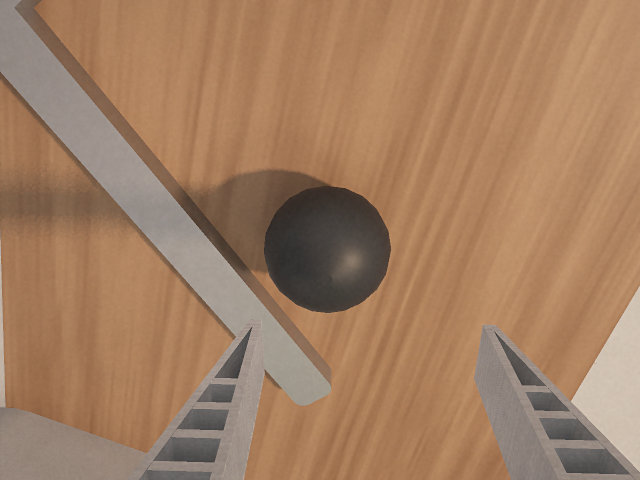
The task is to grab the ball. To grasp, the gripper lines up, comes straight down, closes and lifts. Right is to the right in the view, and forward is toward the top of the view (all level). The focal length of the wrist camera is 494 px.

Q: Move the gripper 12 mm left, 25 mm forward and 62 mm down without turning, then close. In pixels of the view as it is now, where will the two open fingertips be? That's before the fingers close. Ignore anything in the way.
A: (250, 179) and (407, 181)

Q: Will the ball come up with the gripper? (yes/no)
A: no
